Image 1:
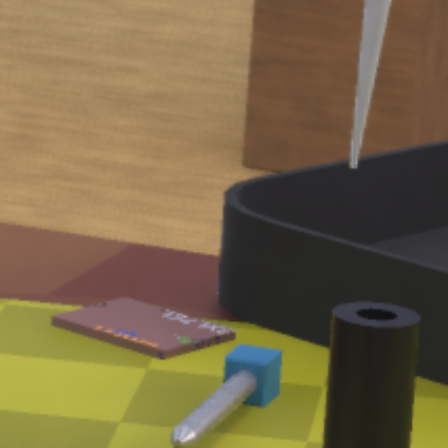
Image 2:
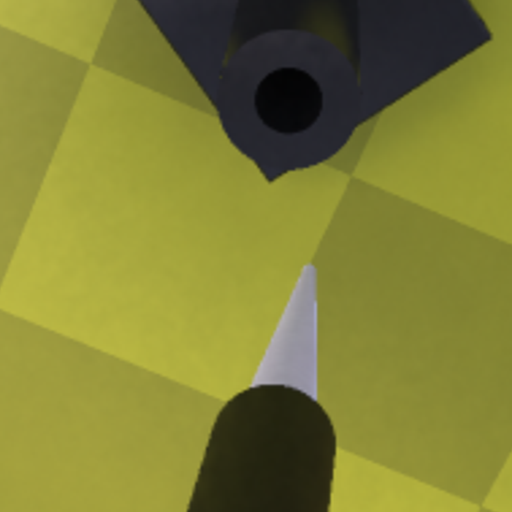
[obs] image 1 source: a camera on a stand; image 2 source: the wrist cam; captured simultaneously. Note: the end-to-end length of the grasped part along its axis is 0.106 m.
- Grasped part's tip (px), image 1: (352, 167)
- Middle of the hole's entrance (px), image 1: (376, 314)
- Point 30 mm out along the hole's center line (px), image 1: (390, 132)
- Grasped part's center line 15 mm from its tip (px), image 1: (365, 79)
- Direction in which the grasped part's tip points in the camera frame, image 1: [-0.14, 0.98, 0.17]
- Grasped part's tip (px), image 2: (309, 270)
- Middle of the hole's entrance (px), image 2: (288, 100)
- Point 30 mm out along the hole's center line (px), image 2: (278, 197)
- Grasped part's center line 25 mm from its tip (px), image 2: (292, 353)
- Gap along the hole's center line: 22 mm
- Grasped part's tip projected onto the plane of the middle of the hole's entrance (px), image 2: (313, 193)
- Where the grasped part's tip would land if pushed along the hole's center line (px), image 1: (342, 298)
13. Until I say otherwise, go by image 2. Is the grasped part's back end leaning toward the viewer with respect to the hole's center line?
Yes
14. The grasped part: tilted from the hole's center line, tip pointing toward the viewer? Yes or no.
No
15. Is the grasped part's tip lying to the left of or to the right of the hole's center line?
Right
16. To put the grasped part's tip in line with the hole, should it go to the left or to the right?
Left
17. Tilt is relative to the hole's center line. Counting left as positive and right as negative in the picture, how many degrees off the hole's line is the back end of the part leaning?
2°
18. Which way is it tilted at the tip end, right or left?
right
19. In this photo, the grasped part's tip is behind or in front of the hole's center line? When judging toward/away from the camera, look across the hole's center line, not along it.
Behind
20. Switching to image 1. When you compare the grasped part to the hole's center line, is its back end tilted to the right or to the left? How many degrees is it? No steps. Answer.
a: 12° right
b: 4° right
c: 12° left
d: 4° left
b
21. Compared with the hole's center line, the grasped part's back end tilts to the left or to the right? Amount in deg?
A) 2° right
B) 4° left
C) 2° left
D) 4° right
D
